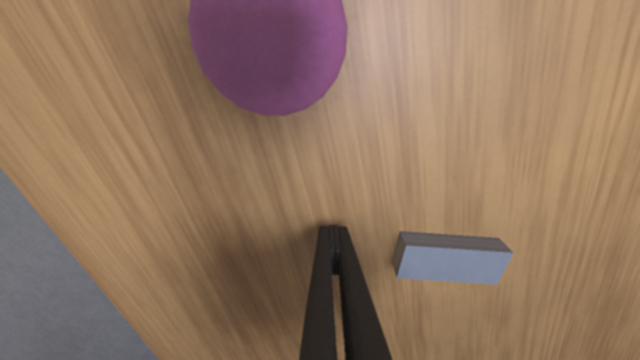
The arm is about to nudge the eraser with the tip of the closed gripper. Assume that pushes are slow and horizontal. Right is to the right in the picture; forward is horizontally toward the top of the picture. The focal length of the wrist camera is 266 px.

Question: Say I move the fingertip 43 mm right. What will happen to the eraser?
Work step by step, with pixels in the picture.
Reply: The push goes from (332, 236) to (414, 235).
In the picture, it goes mostly right.
The center of mass is at (448, 257).
The push's line passes above the center of mass.
Pushing right, above the center of mass, turns it clockwise.
Answer: It slides, and turns clockwise by about 5° (seen from above).

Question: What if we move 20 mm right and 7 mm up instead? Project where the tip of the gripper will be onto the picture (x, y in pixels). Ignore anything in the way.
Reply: (373, 244)
